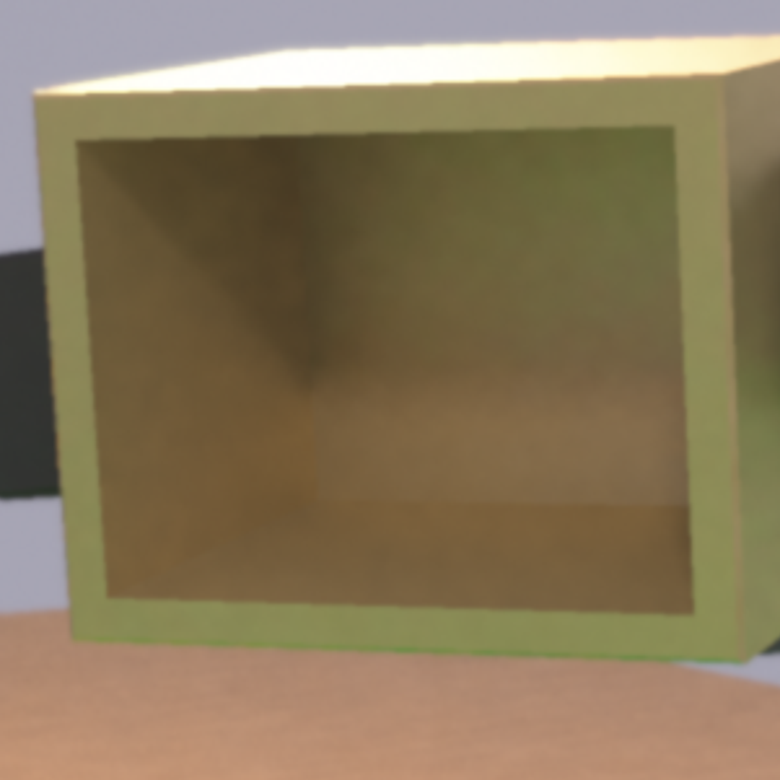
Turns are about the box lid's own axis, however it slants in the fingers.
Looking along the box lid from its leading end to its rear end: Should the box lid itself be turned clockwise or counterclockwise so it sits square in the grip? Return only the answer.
counterclockwise
